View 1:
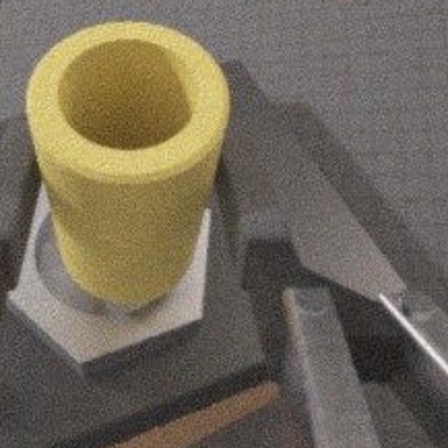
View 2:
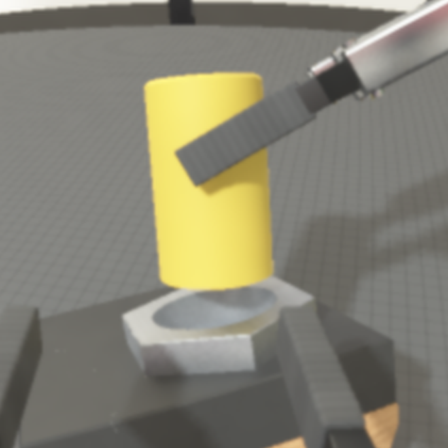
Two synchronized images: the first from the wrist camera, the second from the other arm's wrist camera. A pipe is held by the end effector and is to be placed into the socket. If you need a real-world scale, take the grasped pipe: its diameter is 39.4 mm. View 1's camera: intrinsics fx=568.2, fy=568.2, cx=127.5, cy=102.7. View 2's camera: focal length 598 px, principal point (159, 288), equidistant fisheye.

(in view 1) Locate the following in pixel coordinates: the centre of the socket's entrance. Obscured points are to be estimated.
(107, 244)

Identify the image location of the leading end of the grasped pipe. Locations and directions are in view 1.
(128, 234)

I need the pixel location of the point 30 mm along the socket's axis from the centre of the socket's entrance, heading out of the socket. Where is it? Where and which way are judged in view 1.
(103, 187)

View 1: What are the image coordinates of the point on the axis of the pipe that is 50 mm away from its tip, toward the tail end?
(128, 139)

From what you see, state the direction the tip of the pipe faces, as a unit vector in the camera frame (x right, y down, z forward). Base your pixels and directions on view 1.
[0.00, 0.60, 0.80]

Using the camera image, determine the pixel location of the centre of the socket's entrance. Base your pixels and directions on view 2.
(214, 306)

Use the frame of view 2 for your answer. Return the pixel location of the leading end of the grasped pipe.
(216, 273)

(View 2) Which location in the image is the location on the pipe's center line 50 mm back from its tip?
(207, 129)

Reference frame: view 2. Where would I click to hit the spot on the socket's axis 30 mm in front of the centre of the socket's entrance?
(198, 221)

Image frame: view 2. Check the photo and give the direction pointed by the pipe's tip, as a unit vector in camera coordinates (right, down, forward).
[0.08, 0.96, 0.27]

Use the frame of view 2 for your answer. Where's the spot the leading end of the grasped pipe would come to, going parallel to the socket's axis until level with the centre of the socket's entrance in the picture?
(221, 299)

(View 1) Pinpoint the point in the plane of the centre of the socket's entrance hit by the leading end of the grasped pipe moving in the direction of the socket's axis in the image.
(128, 251)

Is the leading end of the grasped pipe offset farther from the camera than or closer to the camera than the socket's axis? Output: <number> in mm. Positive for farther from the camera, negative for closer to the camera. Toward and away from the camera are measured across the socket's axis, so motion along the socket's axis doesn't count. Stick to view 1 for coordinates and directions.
-2.6

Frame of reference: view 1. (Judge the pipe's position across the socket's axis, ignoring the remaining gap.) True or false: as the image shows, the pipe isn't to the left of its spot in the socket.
True

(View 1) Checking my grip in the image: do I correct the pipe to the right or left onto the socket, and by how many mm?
Left, 6.3 mm

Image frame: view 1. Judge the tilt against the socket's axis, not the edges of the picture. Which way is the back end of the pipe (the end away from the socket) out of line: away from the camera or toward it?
Toward it

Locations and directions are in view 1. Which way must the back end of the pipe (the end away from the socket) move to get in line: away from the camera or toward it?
Away from the camera
